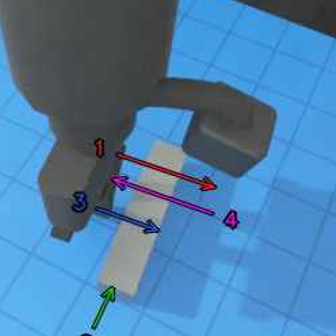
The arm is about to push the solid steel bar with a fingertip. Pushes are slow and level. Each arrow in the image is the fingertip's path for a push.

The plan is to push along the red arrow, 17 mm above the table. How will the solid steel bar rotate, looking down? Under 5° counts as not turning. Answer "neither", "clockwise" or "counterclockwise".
clockwise
